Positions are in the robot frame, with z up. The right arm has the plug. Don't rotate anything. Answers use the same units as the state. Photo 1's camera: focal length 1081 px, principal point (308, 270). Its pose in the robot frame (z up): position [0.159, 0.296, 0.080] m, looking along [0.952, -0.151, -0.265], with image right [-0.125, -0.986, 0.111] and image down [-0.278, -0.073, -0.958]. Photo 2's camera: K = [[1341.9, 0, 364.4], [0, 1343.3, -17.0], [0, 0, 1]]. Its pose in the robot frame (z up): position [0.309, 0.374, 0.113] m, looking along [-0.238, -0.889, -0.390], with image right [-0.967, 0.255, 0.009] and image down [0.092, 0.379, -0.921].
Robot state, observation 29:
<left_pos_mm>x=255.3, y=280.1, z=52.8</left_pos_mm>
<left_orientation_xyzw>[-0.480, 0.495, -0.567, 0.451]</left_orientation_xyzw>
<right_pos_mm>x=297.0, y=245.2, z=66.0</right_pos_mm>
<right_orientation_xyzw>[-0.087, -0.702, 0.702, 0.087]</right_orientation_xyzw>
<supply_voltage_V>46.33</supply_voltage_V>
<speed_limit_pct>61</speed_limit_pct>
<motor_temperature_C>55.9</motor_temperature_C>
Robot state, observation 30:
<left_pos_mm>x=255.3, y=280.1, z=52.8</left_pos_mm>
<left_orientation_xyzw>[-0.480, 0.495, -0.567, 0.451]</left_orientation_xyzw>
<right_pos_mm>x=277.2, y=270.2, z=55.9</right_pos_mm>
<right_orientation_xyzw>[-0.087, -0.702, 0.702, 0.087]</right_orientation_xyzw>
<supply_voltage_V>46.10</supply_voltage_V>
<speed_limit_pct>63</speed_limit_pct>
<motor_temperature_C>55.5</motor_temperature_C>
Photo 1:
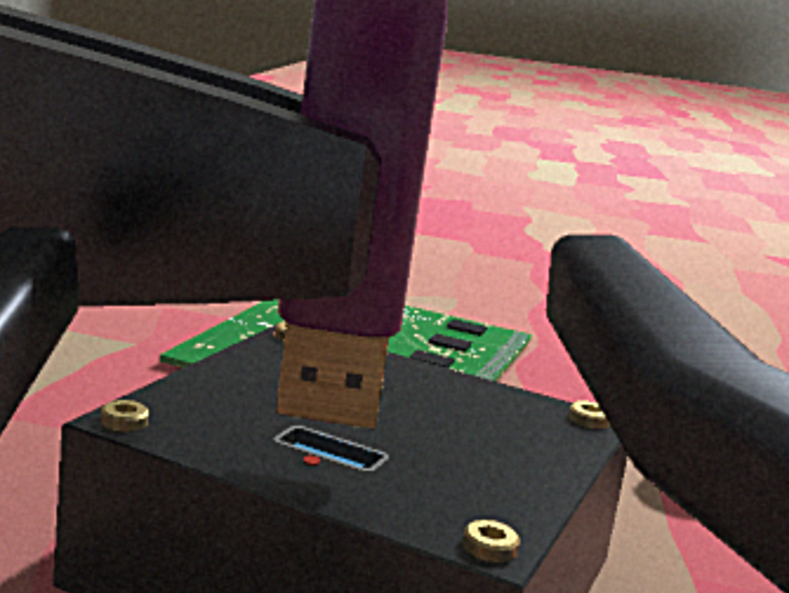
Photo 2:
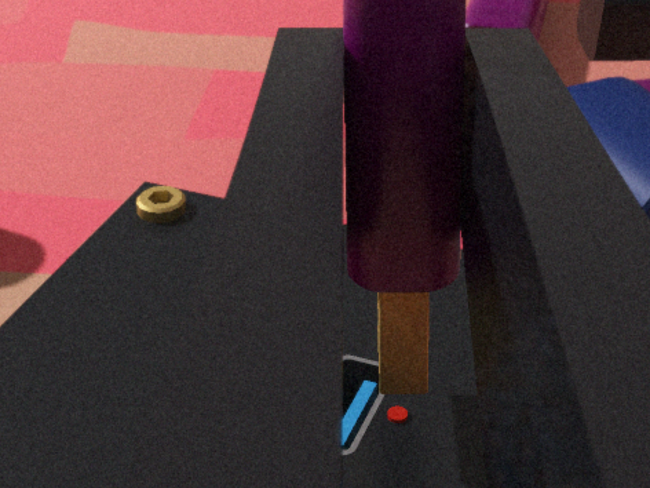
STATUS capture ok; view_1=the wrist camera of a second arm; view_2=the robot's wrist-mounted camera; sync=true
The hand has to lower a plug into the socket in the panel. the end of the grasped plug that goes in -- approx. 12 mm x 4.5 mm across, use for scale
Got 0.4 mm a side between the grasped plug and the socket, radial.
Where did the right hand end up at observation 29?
x=297.0, y=245.2, z=66.0

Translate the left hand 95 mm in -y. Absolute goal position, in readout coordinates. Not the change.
x=255.3, y=185.1, z=52.8

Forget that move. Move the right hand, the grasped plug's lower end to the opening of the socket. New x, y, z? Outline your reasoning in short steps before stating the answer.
Now at x=277.2, y=270.2, z=55.9
Move by x=5.0, y=-2.0, z=-6.5
x: 277.2 + 5.0 = 282.2
y: 270.2 - 2.0 = 268.2
z: 55.9 - 6.5 = 49.4
=> x=282.2, y=268.2, z=49.4
